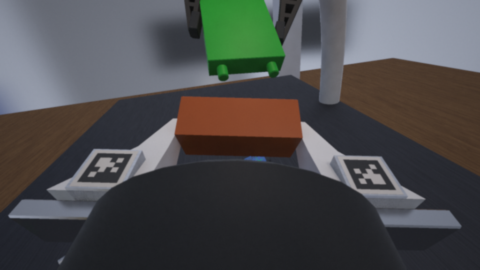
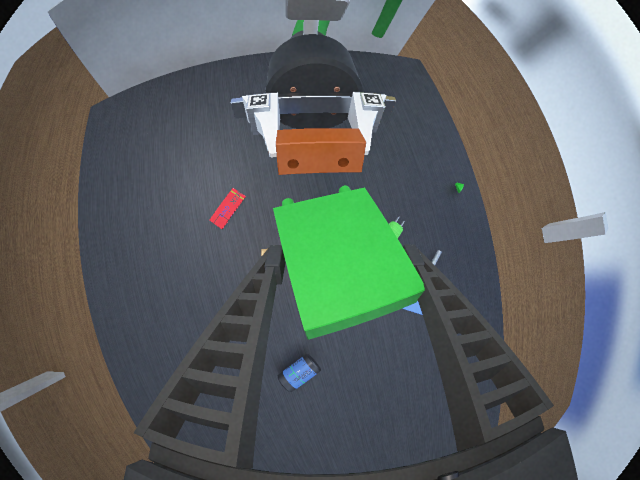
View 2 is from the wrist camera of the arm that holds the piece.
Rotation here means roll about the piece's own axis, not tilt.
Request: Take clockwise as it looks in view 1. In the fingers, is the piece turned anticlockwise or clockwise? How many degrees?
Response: Clockwise, 2.3°
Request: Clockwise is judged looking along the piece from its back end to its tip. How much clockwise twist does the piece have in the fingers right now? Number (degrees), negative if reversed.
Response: -2.3
